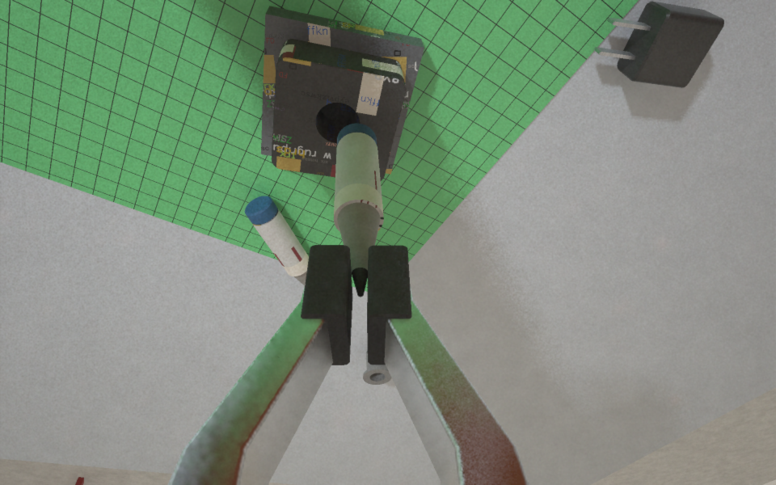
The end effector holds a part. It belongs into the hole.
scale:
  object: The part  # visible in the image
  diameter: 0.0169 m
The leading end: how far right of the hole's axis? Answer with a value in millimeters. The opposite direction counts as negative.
8.2
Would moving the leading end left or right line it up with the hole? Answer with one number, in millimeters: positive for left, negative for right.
8.2
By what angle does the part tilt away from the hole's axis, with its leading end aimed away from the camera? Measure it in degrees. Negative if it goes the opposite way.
0.0
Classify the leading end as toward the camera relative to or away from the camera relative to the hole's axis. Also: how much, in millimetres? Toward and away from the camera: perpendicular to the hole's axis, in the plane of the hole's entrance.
Away, 3.9 mm
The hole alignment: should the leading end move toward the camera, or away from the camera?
Toward
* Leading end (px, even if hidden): x=356, y=140
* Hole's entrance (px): x=337, y=123
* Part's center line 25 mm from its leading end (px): x=357, y=172
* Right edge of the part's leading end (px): x=374, y=140
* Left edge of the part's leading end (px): x=339, y=139
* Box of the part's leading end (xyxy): [339, 124, 374, 155]
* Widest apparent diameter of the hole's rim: 45 px
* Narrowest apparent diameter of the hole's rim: 40 px
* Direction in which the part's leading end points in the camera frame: [-0.06, -0.67, 0.74]
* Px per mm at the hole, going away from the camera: 2.1
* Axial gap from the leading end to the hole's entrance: 7.1 mm
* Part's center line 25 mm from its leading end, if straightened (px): x=357, y=172
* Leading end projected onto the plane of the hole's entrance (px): x=356, y=132
